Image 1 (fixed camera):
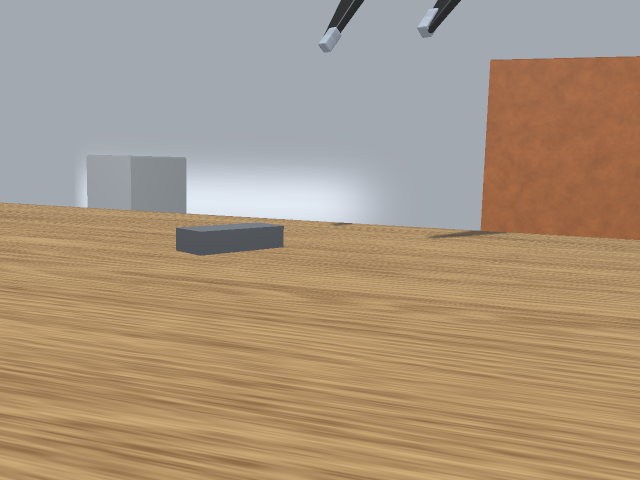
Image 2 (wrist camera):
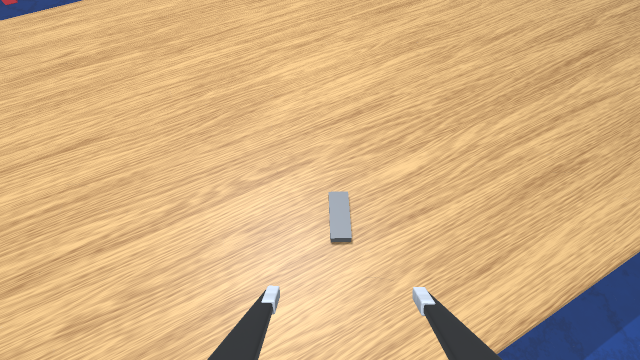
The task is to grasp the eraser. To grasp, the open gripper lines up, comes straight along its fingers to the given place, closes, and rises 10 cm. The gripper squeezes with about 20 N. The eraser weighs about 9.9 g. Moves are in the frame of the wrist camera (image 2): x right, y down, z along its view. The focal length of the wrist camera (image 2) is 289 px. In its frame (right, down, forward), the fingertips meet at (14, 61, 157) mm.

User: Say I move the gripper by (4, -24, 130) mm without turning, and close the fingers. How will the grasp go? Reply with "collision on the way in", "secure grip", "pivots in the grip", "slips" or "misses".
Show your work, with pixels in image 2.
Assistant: Open fingertips: (302, 217) and (374, 217)
Their height above the table: 18 mm
Way in: clear.
Between the pads: nothing. They close 7 mm short of it.
Answer: misses
